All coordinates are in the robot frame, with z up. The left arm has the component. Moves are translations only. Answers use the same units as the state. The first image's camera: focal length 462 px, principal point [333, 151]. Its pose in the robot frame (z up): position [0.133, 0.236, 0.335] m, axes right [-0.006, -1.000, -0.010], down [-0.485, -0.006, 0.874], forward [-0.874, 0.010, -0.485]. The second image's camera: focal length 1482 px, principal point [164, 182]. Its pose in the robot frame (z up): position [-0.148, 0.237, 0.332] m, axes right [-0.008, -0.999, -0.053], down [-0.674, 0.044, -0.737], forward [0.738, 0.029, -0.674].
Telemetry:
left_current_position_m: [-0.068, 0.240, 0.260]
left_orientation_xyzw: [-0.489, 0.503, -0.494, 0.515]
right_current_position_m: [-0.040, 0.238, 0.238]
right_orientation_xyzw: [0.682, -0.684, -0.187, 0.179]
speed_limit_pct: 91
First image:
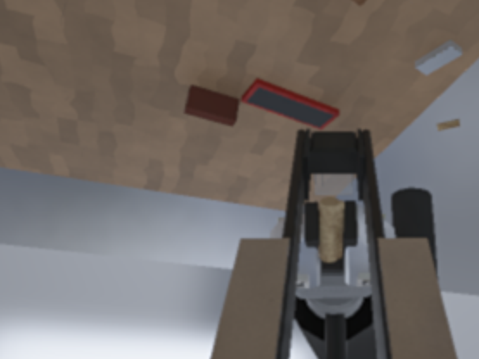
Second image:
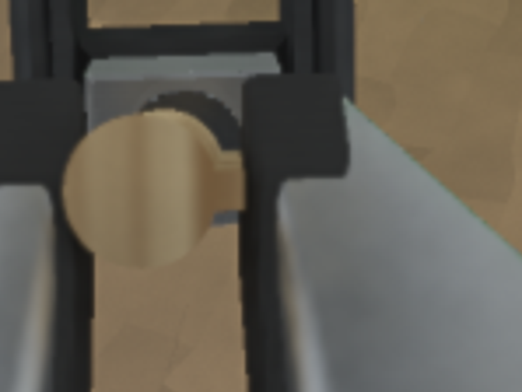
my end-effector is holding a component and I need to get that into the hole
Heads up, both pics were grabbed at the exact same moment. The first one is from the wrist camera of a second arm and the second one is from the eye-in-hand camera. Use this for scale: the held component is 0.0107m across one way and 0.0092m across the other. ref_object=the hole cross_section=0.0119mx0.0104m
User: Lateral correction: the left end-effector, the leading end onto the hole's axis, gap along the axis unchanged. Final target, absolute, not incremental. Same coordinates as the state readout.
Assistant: [-0.068, 0.238, 0.260]
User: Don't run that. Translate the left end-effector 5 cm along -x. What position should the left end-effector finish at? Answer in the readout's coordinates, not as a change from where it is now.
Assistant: [-0.118, 0.240, 0.260]
